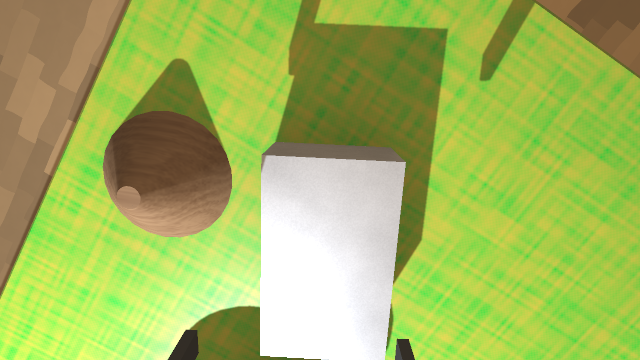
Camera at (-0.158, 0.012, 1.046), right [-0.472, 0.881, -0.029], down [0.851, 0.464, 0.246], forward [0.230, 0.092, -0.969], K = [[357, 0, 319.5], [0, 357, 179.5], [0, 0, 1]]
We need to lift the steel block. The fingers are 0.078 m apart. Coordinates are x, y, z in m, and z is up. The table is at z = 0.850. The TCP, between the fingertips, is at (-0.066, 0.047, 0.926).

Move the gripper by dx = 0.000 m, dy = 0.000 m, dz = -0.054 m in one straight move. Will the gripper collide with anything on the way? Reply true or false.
true

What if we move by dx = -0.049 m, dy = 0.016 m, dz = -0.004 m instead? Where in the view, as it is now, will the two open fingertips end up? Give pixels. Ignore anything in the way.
(291, 254) and (497, 262)

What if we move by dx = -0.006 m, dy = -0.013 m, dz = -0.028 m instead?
(200, 276) and (367, 283)

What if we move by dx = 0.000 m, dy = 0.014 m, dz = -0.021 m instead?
(243, 320) and (413, 327)

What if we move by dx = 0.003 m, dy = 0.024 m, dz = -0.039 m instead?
(266, 312) and (419, 319)

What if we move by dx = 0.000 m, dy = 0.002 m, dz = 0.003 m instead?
(200, 347) and (400, 356)
